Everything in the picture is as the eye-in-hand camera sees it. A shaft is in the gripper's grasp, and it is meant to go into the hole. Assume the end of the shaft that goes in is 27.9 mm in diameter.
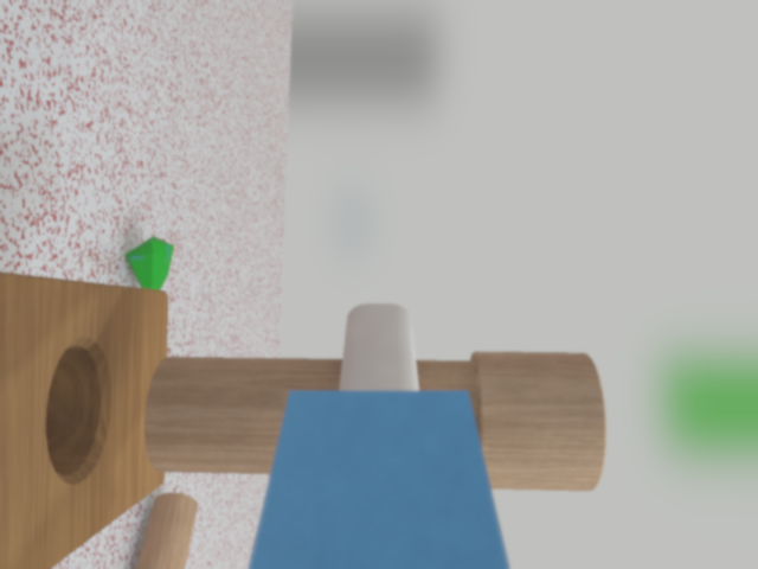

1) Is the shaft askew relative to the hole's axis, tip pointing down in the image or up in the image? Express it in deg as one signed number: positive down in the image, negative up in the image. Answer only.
-1
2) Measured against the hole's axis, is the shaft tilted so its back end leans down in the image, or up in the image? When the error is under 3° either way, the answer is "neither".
neither
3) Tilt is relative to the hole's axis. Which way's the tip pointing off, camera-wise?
Away from the camera.
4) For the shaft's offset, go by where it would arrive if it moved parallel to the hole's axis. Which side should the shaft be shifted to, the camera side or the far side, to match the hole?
The camera side, 7.0 mm.
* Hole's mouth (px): [82, 409]
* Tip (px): [166, 413]
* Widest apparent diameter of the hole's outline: 130 px
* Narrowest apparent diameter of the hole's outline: 57 px
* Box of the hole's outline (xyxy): [50, 345, 108, 475]
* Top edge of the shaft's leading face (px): [170, 356]
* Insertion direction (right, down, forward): [-1.00, 0.00, 0.01]
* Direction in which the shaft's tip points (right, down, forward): [-1.00, -0.01, 0.04]
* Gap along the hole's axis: 17.9 mm
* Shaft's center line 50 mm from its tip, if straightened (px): [369, 413]
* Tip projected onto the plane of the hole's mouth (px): [94, 413]
